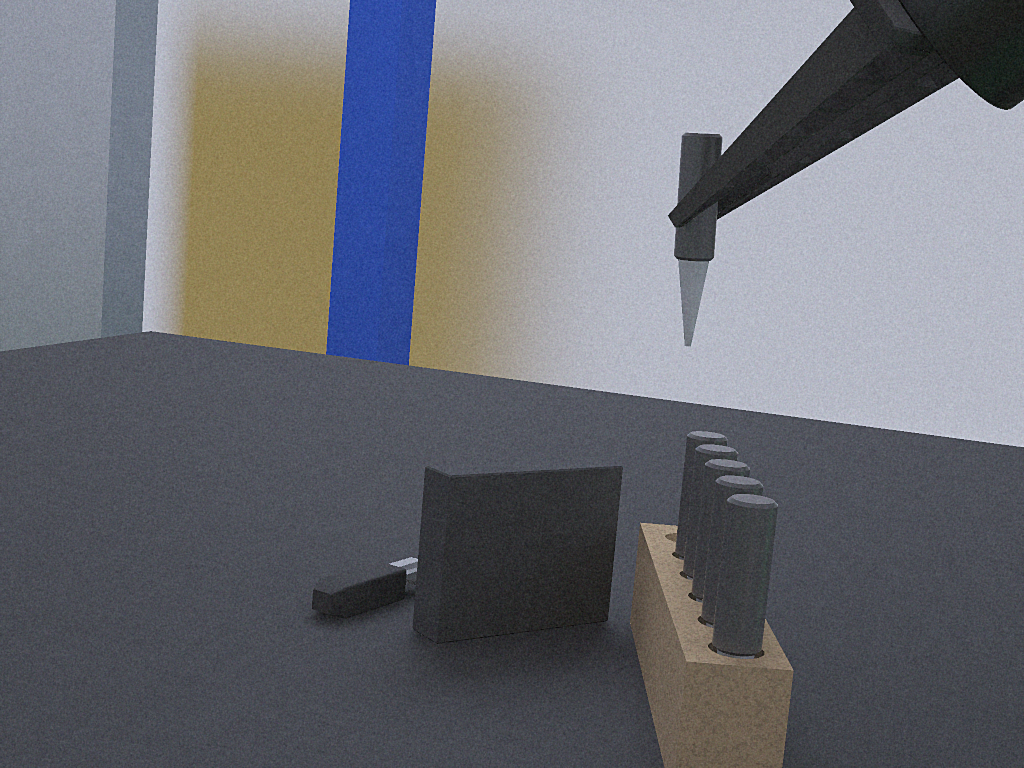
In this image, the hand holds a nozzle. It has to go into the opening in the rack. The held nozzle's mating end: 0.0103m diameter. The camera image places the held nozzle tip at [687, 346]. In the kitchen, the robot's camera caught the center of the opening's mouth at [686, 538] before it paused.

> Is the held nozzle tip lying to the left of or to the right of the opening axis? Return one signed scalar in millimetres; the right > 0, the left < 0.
-6.4
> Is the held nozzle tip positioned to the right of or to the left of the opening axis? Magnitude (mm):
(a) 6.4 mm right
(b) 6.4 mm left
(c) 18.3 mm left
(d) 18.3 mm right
b
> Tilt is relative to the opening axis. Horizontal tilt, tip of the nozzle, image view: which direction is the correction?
Left
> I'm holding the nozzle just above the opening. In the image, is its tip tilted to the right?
Yes
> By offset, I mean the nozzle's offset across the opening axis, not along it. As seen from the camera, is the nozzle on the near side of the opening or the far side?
near
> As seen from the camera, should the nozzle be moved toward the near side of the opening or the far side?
far
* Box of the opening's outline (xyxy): [665, 533, 708, 544]
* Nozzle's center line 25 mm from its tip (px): [692, 270]
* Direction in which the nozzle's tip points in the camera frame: [-0.05, 0.98, 0.18]
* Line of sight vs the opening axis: 76°
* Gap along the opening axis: 67.7 mm
